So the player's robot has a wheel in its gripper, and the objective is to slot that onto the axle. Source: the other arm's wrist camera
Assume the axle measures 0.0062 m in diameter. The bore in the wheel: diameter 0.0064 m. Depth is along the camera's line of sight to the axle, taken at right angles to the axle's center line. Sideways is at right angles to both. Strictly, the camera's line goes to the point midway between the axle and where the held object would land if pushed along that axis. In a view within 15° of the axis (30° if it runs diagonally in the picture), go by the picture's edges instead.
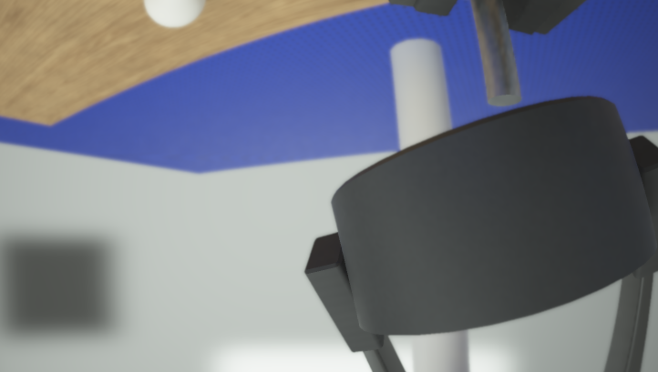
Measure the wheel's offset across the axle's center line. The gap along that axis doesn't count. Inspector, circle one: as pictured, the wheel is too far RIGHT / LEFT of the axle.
Left
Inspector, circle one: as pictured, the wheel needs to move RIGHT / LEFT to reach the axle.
Right
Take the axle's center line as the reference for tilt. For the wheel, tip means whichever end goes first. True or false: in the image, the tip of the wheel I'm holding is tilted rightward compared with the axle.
False
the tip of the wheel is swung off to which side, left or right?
left
